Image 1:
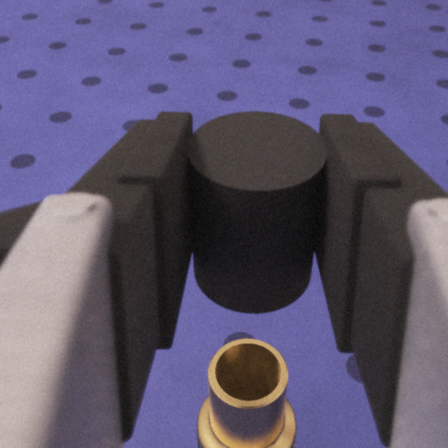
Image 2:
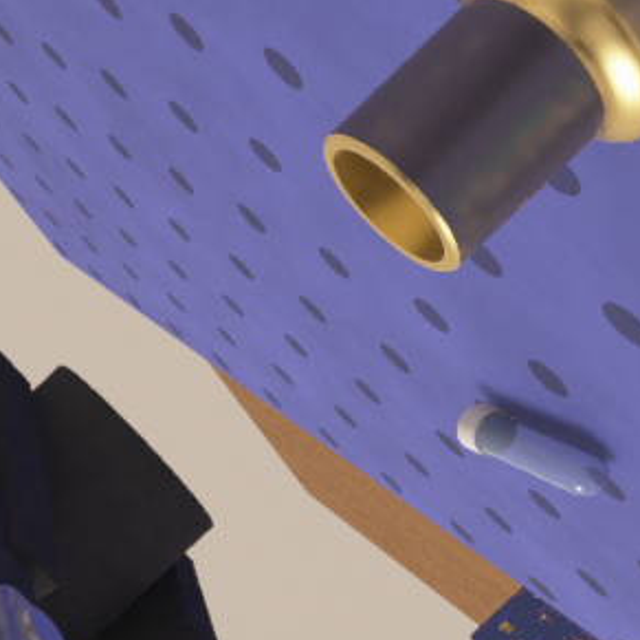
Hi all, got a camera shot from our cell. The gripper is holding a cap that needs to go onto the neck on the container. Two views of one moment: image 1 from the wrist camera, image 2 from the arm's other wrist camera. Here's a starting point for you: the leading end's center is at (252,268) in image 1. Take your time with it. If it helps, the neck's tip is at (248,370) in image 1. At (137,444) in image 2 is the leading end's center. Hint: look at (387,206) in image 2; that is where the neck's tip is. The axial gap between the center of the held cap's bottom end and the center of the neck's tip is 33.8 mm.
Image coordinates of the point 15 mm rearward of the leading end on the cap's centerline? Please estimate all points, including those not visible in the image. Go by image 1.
(254,207)
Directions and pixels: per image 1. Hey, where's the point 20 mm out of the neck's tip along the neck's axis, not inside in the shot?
(249,314)
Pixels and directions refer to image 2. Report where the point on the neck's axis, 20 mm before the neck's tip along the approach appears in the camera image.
(239,348)
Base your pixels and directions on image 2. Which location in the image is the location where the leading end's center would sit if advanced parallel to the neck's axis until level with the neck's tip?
(387,204)
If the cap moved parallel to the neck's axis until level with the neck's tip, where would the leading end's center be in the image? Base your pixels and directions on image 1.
(249,372)
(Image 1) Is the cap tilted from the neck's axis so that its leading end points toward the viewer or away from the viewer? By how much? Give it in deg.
0 degrees
